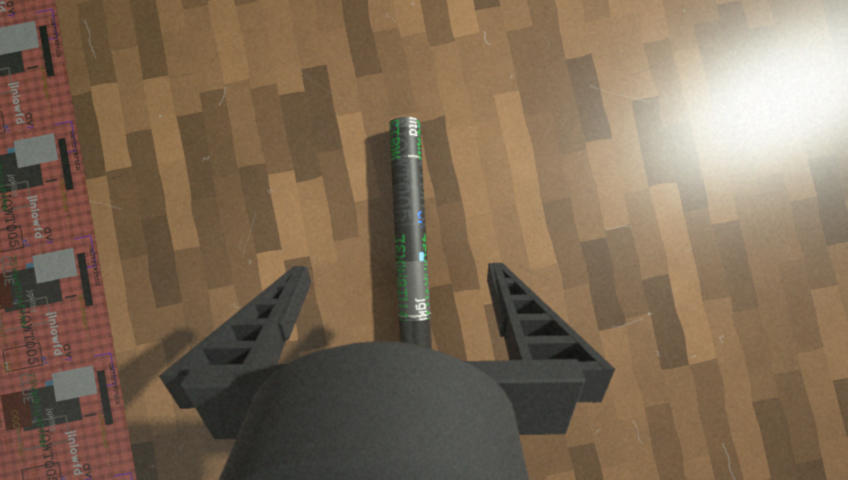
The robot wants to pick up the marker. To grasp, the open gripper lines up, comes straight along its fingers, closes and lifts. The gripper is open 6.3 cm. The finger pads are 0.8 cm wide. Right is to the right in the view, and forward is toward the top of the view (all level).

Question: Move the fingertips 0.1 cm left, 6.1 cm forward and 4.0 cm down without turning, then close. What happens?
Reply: The fingers miss it, and close on air.
